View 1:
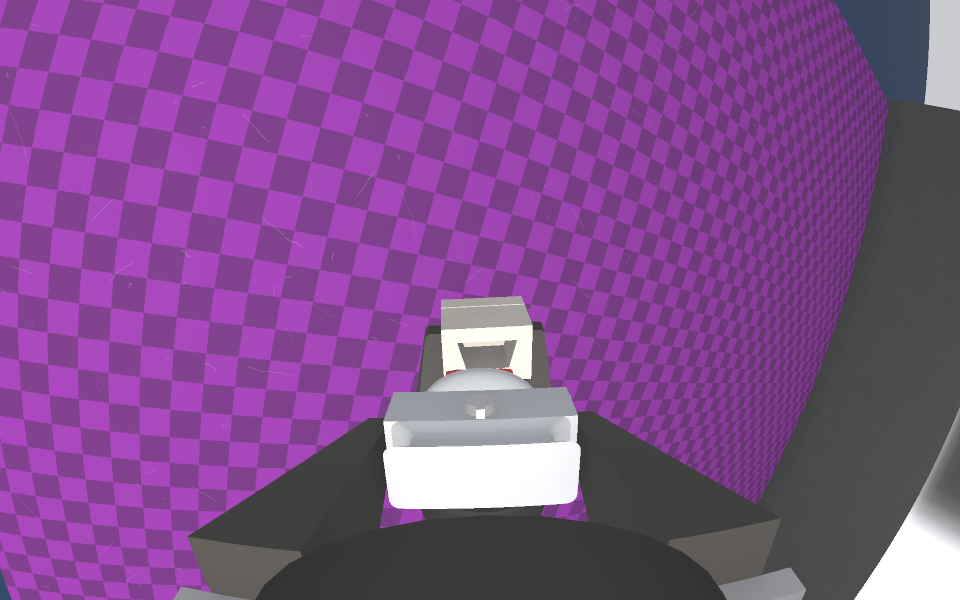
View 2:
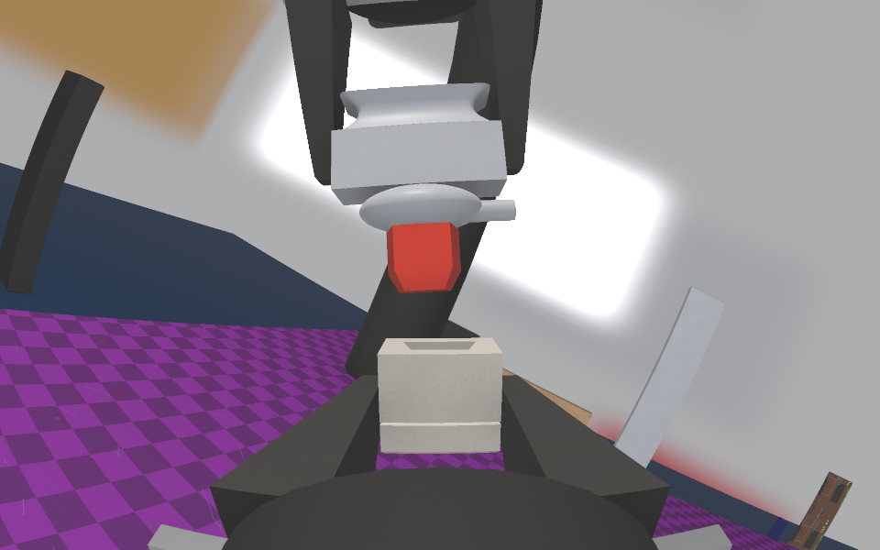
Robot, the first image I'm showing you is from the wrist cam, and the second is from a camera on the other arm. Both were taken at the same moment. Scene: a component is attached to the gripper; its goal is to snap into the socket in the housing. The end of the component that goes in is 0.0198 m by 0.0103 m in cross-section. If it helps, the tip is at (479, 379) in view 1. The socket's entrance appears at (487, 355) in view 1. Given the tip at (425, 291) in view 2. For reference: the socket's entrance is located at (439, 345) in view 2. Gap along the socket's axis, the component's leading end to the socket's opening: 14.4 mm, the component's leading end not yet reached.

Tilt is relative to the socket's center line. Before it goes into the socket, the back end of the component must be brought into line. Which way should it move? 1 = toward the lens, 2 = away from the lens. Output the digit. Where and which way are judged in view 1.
2
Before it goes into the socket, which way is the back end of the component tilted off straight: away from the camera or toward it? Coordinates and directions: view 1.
The back end is tilted 9.0° toward the camera.
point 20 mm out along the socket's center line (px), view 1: (493, 387)
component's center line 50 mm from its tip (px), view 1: (482, 466)
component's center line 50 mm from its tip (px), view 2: (416, 113)
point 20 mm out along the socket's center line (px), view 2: (439, 269)
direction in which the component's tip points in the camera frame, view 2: [0.06, 0.99, -0.10]
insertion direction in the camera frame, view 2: [0.00, 1.00, 0.05]
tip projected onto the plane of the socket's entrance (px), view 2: (425, 345)
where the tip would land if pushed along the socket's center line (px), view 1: (476, 357)
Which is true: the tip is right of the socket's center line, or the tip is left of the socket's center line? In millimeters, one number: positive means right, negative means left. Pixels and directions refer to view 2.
-3.7
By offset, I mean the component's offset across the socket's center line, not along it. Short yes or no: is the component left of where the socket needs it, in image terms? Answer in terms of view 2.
Yes
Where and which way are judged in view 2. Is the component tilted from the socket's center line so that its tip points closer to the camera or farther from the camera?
closer
